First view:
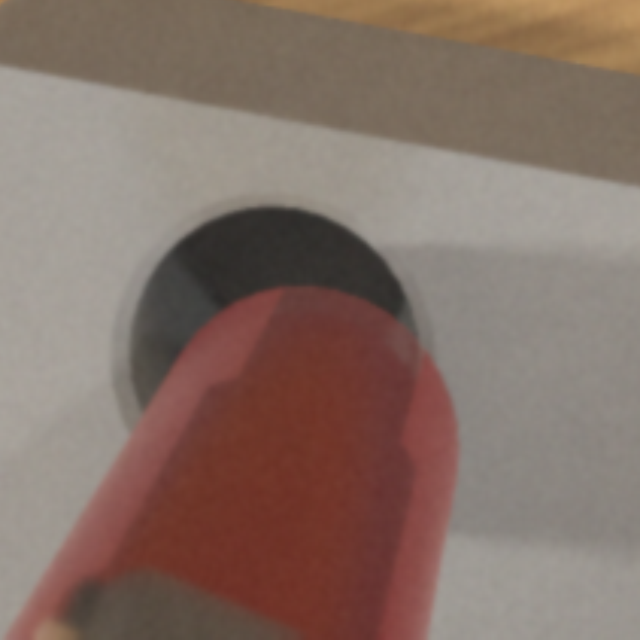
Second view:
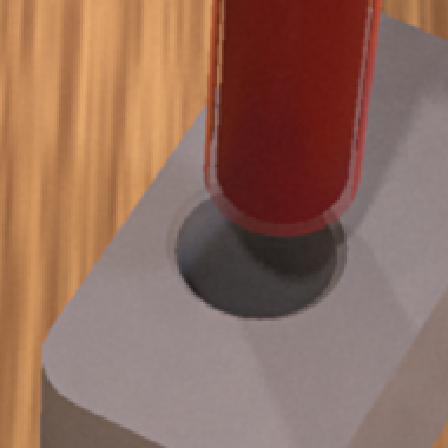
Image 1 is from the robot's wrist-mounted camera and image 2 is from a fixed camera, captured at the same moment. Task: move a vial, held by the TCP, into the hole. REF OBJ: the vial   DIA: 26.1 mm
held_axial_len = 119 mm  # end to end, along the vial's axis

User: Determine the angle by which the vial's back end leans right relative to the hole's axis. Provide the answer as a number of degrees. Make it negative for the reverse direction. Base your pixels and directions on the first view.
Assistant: -4
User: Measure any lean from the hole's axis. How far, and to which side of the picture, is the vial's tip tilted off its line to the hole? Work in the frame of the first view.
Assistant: 4° to the right
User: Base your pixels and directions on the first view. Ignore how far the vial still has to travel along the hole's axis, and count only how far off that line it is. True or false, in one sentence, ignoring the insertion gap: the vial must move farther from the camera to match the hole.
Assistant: False, it must not move farther from the camera.
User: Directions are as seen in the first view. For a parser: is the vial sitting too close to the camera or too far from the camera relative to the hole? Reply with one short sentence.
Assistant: It is too far from the camera.
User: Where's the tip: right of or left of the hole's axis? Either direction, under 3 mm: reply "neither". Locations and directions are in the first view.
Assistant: Right
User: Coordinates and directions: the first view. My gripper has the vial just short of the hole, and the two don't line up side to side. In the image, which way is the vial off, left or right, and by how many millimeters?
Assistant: Right, 5 mm
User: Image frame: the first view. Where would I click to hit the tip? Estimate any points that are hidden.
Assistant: (309, 437)
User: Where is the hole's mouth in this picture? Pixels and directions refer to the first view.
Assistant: (272, 359)
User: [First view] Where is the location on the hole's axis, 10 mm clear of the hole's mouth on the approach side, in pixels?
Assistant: (263, 394)
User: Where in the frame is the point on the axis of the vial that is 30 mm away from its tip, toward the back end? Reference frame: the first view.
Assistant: (255, 577)
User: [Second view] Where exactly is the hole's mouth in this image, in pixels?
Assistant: (256, 246)
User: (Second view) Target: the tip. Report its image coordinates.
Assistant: (281, 174)
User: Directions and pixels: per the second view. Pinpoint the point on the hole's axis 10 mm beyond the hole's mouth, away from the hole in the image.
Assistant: (260, 211)
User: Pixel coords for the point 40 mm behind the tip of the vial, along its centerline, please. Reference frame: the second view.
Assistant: (294, 29)
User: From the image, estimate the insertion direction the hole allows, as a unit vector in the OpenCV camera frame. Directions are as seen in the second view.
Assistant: [0.00, 0.49, 0.87]
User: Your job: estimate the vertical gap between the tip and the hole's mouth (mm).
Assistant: 15 mm
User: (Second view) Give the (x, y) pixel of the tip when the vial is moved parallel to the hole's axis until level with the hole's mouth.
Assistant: (274, 229)
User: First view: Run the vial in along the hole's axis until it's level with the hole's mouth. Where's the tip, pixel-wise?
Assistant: (320, 379)
